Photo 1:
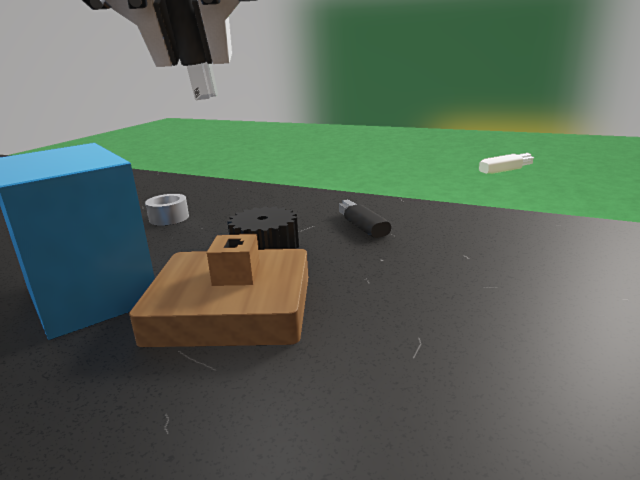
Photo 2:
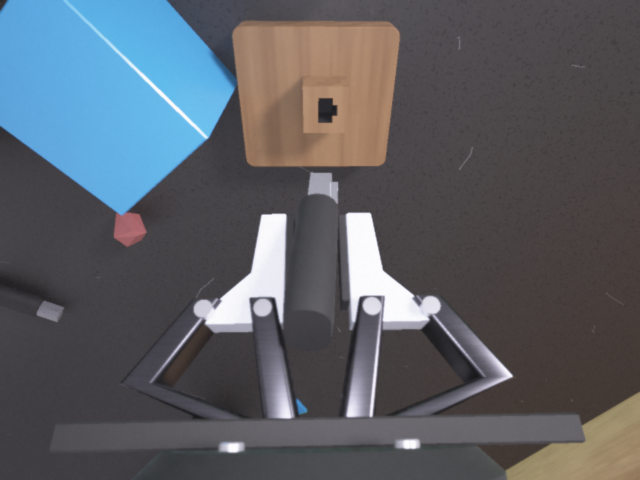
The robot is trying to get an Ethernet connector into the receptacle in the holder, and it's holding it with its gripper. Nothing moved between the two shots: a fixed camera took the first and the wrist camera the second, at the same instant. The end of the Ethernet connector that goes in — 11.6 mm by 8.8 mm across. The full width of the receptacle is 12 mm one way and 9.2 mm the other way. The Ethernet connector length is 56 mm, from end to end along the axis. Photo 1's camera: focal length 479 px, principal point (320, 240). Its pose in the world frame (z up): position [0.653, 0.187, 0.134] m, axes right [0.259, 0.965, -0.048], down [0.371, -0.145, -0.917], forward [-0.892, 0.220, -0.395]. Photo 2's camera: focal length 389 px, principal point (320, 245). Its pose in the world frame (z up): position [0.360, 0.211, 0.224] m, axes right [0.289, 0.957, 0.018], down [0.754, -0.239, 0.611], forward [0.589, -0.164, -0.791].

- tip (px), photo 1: (205, 96)
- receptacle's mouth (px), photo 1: (232, 243)
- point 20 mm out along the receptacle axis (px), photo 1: (227, 206)
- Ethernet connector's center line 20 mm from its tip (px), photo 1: (194, 50)
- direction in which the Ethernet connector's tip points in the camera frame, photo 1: [0.13, 0.87, 0.48]
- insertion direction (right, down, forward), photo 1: [0.05, 0.92, 0.40]
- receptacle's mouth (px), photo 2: (325, 110)
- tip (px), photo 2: (321, 187)
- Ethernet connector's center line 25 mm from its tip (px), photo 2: (316, 238)
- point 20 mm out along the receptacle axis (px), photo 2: (326, 125)
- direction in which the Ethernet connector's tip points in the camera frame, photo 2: [0.06, -0.69, 0.72]
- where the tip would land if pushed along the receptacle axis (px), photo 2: (318, 112)
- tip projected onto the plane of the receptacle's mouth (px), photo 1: (225, 243)
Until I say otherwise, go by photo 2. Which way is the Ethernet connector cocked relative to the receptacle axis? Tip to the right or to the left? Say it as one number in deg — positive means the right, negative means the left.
+5
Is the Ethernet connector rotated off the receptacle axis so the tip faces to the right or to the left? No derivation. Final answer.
right
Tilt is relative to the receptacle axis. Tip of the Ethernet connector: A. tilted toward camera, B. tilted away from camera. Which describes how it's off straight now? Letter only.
A
